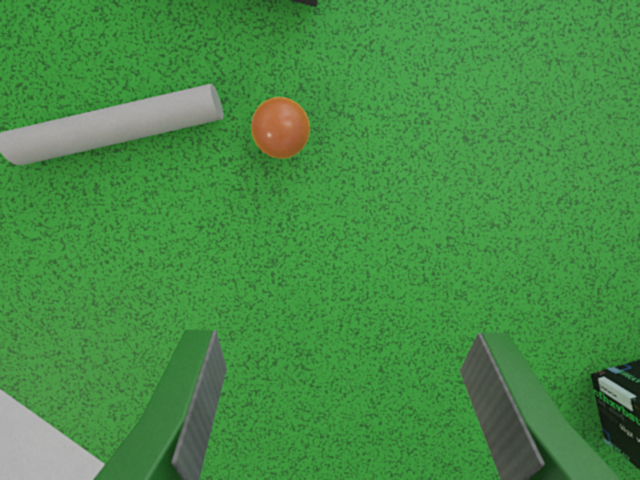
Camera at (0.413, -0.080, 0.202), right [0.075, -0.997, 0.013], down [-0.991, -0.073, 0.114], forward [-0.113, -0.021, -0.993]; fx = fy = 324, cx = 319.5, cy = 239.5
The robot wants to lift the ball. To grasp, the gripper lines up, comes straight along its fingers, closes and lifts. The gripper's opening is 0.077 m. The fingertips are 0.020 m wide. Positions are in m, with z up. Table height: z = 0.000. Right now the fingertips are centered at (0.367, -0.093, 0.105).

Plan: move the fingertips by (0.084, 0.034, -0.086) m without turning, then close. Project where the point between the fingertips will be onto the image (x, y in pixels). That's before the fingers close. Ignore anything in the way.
(282, 129)

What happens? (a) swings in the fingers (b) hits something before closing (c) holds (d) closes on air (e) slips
c

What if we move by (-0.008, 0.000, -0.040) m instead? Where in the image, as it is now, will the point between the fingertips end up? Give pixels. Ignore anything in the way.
(335, 326)
